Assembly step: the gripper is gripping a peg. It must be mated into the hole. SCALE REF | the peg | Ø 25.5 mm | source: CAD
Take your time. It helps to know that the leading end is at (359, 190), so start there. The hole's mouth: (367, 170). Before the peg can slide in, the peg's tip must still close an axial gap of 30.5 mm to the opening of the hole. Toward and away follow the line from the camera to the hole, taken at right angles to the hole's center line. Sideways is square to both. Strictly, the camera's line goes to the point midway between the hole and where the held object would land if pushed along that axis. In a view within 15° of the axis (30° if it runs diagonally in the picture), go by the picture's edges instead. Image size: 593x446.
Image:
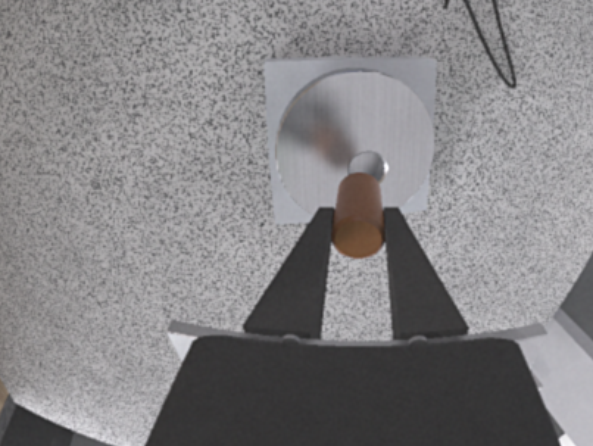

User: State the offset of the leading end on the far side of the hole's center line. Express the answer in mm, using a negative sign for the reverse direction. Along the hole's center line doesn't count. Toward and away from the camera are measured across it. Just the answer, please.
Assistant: -6.2
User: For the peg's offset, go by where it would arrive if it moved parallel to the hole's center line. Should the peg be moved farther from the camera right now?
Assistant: Yes
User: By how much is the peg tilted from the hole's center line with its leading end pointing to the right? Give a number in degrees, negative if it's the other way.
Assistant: +11.7
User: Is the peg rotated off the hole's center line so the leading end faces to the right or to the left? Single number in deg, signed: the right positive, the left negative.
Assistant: +11.7
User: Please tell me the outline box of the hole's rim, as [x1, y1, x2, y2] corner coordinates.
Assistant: [349, 152, 385, 187]
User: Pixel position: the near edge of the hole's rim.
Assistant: (359, 155)
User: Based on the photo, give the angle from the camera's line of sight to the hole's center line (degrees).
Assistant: 26.6°
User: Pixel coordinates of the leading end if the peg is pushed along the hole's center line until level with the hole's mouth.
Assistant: (349, 170)
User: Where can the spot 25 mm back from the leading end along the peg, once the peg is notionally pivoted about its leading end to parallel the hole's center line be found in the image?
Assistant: (369, 210)
